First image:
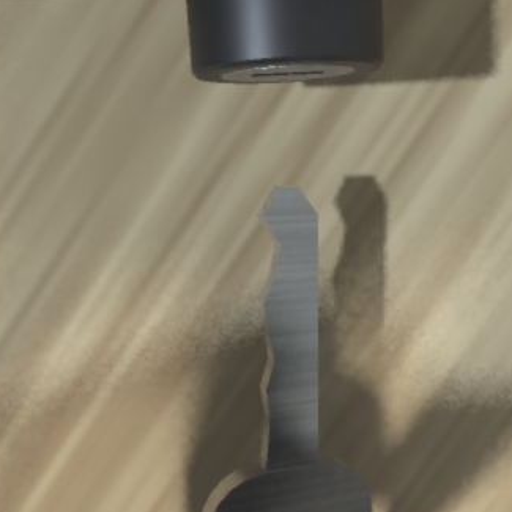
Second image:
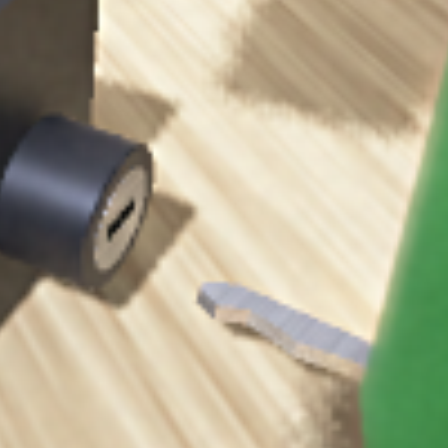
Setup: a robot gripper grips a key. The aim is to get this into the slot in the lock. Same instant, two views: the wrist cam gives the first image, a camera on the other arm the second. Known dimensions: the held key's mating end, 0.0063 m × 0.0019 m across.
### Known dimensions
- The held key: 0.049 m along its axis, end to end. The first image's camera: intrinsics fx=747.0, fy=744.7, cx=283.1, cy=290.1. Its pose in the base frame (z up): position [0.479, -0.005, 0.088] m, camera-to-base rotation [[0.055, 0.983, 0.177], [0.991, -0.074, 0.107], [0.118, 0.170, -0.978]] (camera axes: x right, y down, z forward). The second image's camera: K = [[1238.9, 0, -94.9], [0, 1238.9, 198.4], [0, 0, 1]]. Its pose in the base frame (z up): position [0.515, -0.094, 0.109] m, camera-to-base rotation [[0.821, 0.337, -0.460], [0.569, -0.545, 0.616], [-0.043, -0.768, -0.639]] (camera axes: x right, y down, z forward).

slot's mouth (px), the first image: (288, 73)
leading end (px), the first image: (286, 185)
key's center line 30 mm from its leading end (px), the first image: (288, 462)
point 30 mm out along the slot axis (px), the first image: (304, 387)
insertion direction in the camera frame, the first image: [-0.05, -0.98, -0.18]
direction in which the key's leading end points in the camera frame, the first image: [-0.01, -0.98, -0.18]
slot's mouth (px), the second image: (120, 219)
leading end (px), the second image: (201, 291)
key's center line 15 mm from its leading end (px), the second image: (330, 349)
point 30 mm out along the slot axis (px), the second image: (388, 321)
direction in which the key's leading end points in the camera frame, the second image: [-0.80, -0.37, 0.48]
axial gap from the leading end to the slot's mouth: 0.0104 m
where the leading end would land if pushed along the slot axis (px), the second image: (117, 257)
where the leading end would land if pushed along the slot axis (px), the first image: (280, 80)

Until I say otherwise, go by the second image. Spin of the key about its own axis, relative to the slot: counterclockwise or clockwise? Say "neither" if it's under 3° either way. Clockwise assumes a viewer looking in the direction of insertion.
clockwise

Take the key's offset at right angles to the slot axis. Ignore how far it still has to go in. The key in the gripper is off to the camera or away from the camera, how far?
Away from the camera, 4.0 mm.

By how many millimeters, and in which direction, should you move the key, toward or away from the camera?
4.0 mm toward the camera

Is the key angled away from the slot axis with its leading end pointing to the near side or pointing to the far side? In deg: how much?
far side, 1°

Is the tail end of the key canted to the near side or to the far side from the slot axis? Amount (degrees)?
near side, 1°

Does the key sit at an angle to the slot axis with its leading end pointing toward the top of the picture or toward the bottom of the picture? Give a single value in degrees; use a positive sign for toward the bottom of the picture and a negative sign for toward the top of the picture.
-2

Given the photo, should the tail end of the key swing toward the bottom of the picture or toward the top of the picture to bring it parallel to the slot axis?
up

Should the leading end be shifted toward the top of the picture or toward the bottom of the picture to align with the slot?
up

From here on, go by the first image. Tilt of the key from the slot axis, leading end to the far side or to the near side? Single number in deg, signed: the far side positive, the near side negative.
0
